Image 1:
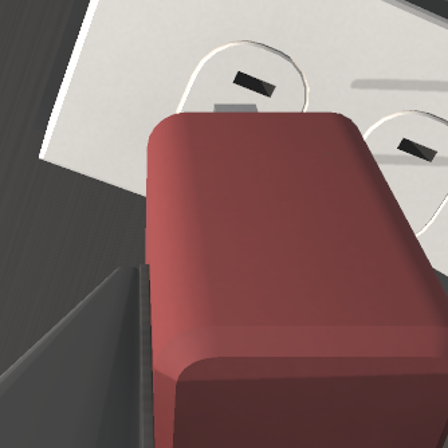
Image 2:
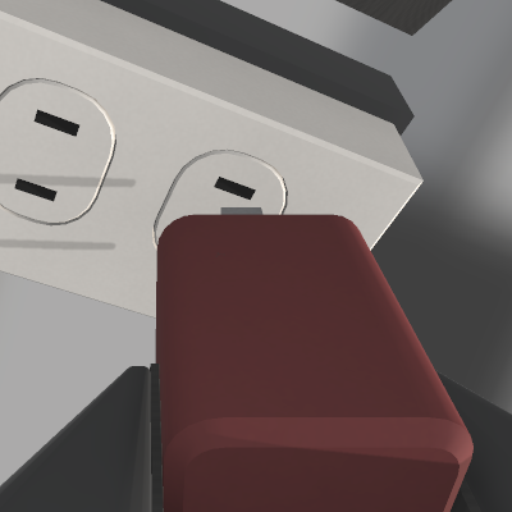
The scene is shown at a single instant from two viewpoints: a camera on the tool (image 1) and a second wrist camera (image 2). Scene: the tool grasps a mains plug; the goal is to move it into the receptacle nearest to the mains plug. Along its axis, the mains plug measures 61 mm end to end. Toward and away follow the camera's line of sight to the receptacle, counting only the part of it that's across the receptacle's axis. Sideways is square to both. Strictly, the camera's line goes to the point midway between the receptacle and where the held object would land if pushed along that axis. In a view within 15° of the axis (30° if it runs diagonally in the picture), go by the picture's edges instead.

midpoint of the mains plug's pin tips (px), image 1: [230, 145]
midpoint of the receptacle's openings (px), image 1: [237, 119]
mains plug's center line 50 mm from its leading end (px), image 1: [282, 375]
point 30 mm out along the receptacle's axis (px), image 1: [267, 192]
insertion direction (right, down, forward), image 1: [-0.01, -0.51, 0.86]
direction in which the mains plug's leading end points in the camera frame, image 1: [0.00, -0.62, 0.79]
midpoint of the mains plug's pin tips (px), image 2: [237, 247]
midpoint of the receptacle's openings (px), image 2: [218, 218]
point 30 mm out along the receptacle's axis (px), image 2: [232, 334]
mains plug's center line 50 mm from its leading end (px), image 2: [286, 466]
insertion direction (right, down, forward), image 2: [0.01, -0.72, 0.70]
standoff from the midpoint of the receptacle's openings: 10 mm
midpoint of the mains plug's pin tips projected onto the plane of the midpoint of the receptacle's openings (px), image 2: [232, 214]
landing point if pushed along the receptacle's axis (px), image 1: [223, 124]

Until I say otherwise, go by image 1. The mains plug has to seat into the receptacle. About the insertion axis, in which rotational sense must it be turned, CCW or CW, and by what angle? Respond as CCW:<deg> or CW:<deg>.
CW:21

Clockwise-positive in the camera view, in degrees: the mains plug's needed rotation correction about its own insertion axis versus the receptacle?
21°

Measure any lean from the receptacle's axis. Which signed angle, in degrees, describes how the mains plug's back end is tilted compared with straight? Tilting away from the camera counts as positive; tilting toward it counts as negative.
+7°

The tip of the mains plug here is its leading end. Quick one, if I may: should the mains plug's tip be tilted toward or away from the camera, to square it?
Away

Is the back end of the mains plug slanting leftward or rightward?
It slants leftward.

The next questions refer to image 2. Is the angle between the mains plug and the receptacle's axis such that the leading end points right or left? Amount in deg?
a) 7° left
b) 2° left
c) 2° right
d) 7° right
b

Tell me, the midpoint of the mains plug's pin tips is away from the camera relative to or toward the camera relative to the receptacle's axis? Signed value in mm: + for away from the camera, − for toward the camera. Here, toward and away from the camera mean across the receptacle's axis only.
0
